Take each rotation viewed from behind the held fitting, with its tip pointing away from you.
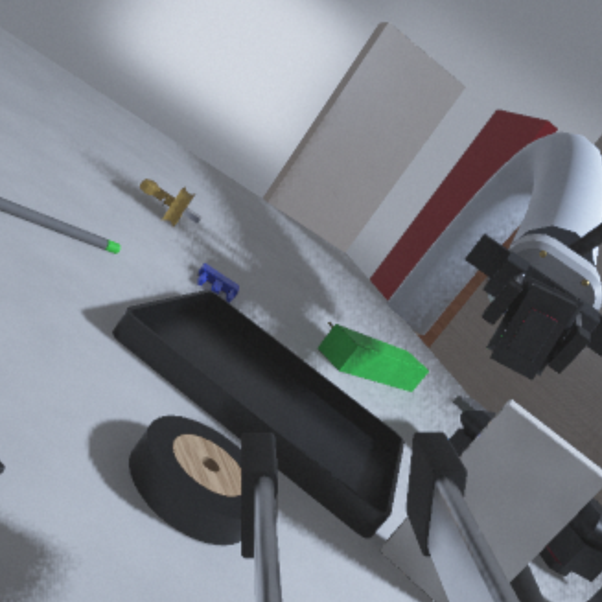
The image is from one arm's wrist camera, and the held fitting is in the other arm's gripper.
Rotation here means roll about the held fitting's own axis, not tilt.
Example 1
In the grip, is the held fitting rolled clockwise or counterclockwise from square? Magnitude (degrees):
10° clockwise
